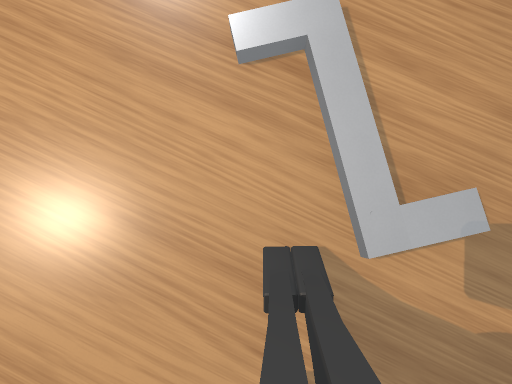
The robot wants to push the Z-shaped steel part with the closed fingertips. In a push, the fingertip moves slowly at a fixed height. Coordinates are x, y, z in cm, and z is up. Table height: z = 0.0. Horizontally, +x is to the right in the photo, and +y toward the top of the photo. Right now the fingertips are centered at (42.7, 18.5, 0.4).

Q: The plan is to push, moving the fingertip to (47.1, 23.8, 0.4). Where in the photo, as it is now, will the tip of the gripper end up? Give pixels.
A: (394, 124)

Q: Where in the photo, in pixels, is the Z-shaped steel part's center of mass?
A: (348, 121)

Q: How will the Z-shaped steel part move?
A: It slides, and turns counterclockwise by about 35° (seen from above).
